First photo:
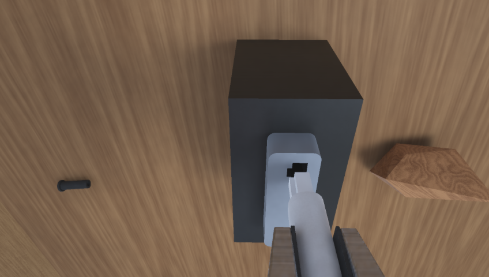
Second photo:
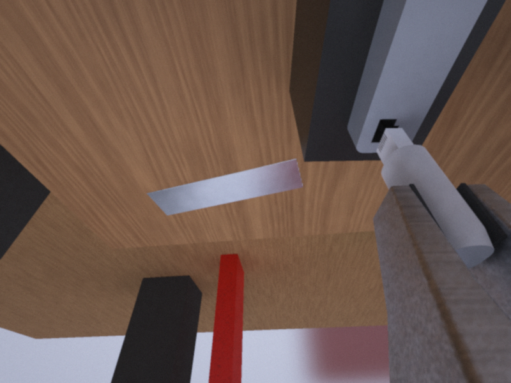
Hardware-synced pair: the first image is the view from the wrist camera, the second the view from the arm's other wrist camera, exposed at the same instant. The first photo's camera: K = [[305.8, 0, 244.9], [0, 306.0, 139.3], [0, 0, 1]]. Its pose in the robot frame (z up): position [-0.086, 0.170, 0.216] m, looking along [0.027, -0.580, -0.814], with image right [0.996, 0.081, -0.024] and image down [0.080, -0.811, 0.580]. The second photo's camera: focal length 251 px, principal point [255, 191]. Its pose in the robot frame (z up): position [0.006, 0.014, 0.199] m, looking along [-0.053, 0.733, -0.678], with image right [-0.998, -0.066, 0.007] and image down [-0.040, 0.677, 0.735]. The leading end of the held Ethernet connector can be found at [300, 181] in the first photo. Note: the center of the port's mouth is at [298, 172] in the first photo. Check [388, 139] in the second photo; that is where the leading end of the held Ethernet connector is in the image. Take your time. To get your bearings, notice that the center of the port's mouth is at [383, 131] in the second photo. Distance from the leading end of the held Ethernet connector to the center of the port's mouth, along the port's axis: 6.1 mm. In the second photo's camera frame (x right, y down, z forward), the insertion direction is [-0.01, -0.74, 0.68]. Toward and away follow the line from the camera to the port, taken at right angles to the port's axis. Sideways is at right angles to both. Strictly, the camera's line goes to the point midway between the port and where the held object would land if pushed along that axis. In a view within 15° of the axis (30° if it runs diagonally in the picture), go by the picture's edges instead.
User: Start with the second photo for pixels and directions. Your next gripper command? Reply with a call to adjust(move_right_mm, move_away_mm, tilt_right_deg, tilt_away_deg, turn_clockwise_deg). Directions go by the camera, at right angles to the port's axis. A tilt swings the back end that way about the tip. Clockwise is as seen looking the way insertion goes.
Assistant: adjust(0.1, 0.0, 0, 0, 0)
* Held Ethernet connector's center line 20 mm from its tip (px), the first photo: [306, 214]
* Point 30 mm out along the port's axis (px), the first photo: [307, 222]
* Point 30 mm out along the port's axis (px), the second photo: [412, 178]
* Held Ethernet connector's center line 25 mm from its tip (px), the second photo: [413, 181]
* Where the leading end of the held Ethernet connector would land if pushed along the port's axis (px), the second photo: [383, 131]
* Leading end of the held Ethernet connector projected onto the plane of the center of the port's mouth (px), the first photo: [299, 172]
